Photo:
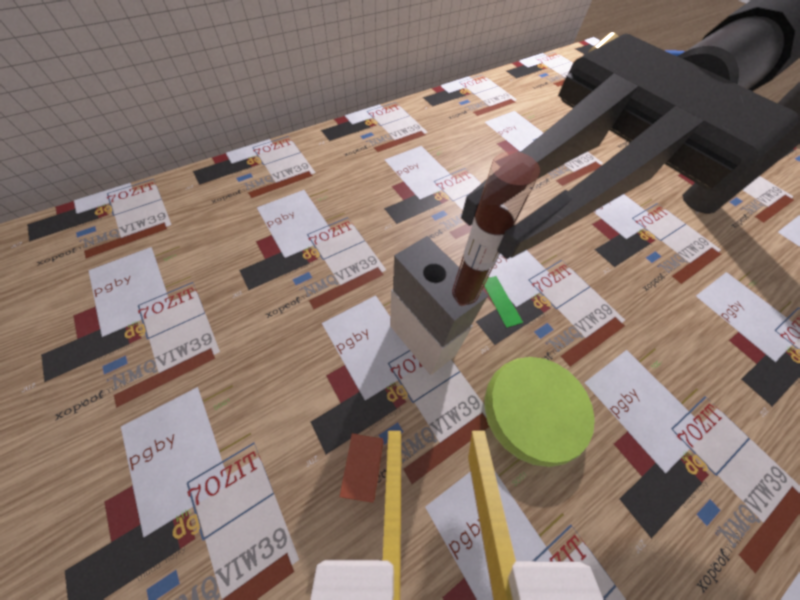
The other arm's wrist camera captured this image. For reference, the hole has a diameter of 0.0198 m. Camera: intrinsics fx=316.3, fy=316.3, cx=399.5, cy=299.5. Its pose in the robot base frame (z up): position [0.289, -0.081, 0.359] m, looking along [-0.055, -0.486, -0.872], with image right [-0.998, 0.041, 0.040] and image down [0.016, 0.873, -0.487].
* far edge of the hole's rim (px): (438, 264)
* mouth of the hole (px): (434, 273)
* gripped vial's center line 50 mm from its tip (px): (475, 266)
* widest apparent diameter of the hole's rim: 24 px
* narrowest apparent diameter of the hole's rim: 20 px
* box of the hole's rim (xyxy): [422, 263, 446, 283]
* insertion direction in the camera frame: [-0.04, 0.49, 0.87]
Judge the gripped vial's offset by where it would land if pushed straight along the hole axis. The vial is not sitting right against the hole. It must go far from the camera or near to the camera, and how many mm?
Far from the camera, by 26 mm.
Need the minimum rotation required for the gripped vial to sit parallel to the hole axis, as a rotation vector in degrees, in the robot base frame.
[2, -2, 0]
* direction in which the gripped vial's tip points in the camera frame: [0.00, 0.45, 0.89]
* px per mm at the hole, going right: 1.2
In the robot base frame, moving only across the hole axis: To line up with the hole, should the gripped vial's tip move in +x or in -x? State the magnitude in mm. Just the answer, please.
+x, 15 mm
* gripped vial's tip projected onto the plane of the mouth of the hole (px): (458, 309)
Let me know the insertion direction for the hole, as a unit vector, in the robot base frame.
[0.00, 0.00, -1.00]
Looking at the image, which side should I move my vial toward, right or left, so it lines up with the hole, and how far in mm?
Left, 27 mm
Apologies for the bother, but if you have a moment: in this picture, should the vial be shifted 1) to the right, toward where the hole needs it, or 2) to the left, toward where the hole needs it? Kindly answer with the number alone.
2
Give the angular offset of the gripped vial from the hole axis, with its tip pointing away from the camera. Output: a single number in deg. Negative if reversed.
3
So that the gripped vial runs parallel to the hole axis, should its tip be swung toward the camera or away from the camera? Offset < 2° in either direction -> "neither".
toward
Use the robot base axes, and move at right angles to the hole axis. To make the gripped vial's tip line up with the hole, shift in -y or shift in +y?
-y
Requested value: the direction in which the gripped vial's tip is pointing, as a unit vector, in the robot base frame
[-0.04, -0.04, -1.00]
